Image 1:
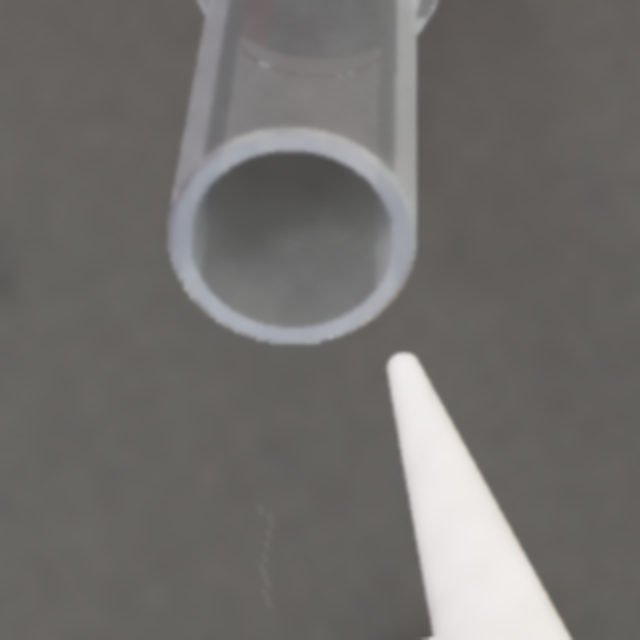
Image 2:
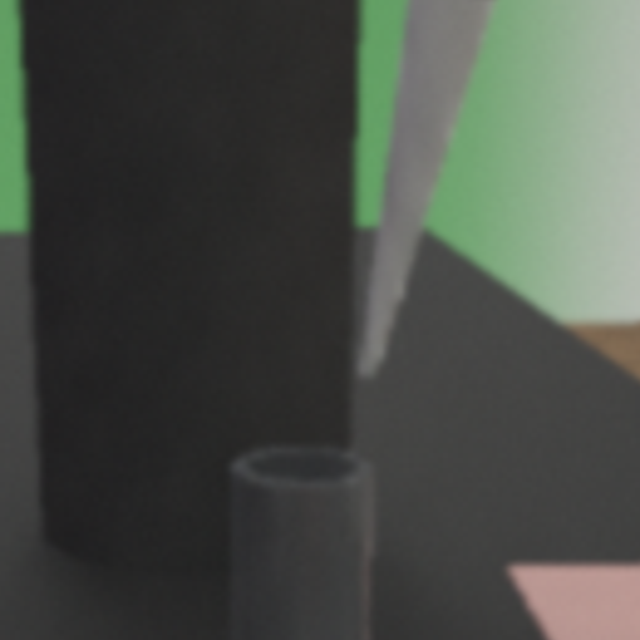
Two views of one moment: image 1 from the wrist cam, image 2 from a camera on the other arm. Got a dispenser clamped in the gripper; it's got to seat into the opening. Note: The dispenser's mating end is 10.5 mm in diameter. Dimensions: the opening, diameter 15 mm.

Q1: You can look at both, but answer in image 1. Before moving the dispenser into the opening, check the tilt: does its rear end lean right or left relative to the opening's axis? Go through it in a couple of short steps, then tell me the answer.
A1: Tip at (402, 366)
20 mm back along its center line: (460, 532)
If it were straight, that would be at (401, 526)
The difference has a component of 60.2 px right
At about 15.6 px/mm, that's 60.2 / 15.6 = 3.9 mm
Its rear end leans asin(3.9 / 20) = 11° that way, so its tip points left
Answer: right
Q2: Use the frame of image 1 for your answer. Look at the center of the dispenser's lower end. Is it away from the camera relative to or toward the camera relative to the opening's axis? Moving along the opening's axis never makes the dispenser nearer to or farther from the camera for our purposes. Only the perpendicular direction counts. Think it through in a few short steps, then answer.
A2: Image 1: tip at (402, 366), opening at (292, 240)
Image 2: tip at (367, 374), opening at (303, 465)
Let g be the gap along the axis, d the offset away from image 1's camera, and s the offset to the right in image 1
s ≈ 8.4 mm
In image 1 it looks 8.3 mm out along the axis: 0.47 g + 0.88 d - 0.04 s = 8.3
In image 2 it looks 11.5 mm out along the axis: 0.96 g - 0.27 d - 0.03 s = 11.5
Solving: g = 13.0 mm, d = 2.8 mm
Answer: away
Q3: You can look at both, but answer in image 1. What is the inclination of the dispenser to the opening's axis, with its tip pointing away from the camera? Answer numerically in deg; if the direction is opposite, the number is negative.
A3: -2
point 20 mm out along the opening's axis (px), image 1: (279, 379)
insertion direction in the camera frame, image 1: [-0.11, -0.43, 0.90]
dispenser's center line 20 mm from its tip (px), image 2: (402, 217)
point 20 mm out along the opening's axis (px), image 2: (305, 311)
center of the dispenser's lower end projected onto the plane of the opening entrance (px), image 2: (364, 474)
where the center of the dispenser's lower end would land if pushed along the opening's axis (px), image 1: (403, 278)
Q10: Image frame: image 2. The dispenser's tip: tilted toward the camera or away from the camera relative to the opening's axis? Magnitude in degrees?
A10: 3° away
